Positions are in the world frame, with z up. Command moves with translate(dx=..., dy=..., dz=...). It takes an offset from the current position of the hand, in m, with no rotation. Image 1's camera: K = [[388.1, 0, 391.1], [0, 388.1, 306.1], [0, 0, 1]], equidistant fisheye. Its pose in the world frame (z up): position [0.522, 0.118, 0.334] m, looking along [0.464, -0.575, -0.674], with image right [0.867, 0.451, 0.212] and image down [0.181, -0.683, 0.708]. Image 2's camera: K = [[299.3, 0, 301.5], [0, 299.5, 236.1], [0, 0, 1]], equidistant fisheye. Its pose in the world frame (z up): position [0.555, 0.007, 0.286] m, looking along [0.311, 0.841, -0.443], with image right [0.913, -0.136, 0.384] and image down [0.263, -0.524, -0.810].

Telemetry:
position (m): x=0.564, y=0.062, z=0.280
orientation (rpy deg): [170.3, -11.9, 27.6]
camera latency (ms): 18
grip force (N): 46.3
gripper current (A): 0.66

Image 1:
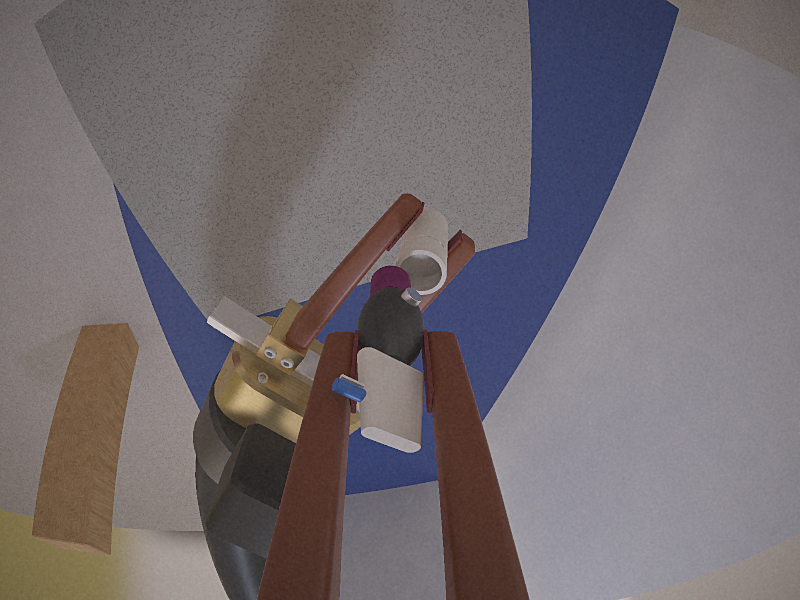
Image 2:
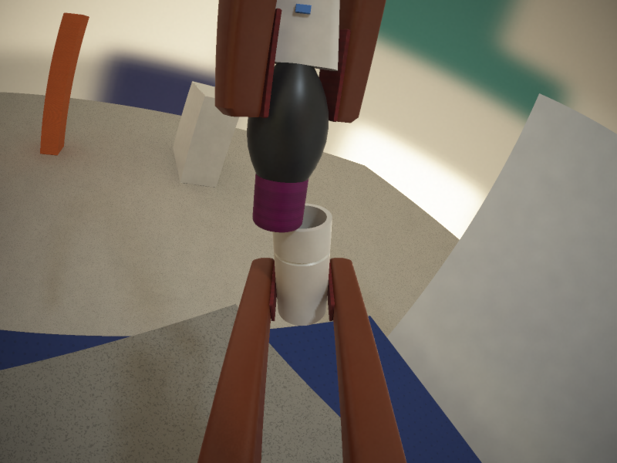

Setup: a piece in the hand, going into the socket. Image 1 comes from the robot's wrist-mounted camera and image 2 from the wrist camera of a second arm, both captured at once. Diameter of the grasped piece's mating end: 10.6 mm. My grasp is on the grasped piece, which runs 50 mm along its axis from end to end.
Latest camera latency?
18 ms

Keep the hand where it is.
translate(dx=0.000, dy=0.000, dz=0.000)
